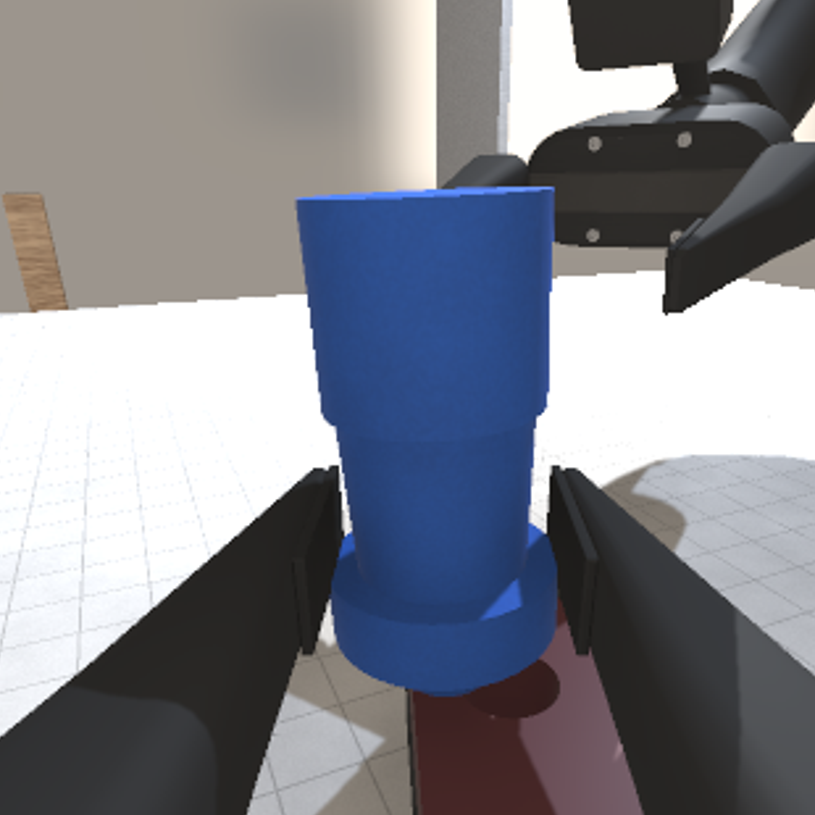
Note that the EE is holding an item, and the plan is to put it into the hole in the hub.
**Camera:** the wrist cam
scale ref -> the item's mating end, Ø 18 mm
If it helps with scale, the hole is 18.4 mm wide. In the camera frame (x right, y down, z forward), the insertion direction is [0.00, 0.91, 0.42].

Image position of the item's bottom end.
[447, 667]
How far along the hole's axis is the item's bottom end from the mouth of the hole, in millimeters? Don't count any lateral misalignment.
0 mm
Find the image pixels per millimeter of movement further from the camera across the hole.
3.7
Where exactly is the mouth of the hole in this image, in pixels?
[509, 682]
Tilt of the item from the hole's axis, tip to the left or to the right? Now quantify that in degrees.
right, 2.2°
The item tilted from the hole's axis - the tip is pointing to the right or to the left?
right
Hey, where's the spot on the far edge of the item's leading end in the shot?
[449, 640]
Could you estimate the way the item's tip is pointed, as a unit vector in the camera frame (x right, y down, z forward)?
[0.04, 0.90, 0.43]
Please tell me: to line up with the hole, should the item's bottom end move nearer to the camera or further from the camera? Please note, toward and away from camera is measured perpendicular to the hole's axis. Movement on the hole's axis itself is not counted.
nearer
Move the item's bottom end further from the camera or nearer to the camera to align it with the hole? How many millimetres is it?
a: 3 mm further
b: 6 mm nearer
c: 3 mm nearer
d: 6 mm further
c
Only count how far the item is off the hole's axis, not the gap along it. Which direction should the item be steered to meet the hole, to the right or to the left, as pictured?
It should be steered to the right.
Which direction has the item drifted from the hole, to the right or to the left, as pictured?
It has drifted to the left.
